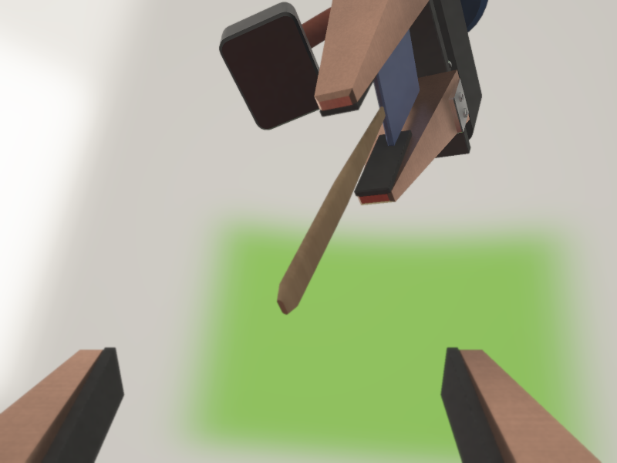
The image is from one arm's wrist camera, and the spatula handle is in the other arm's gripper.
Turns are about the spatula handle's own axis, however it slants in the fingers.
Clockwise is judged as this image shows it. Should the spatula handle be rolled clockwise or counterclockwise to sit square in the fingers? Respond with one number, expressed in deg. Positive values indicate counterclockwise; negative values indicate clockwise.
7
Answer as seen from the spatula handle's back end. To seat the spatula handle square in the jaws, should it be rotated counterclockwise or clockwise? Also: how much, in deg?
7° clockwise
